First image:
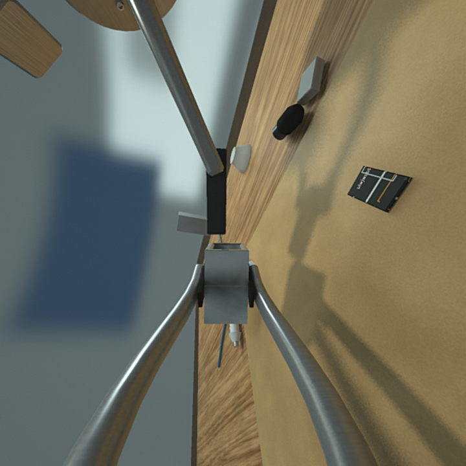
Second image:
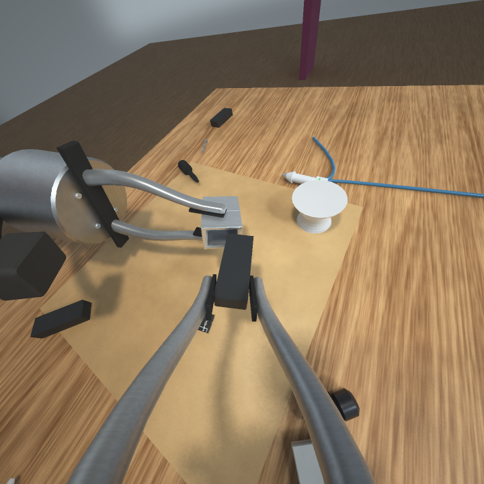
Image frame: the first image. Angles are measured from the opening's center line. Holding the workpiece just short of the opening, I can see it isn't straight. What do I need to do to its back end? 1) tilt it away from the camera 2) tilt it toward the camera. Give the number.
1

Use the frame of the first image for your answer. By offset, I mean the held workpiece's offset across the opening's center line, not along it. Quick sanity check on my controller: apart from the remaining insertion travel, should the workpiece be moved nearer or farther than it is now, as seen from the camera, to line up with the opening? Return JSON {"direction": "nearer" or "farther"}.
{"direction": "nearer"}

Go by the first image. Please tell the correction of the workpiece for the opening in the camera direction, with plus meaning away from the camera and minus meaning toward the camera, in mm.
-14 mm

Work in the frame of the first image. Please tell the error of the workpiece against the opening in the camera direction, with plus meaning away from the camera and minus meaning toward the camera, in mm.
+14 mm

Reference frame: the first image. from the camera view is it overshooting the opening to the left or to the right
to the left

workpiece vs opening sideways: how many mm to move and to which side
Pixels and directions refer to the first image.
7 mm, right
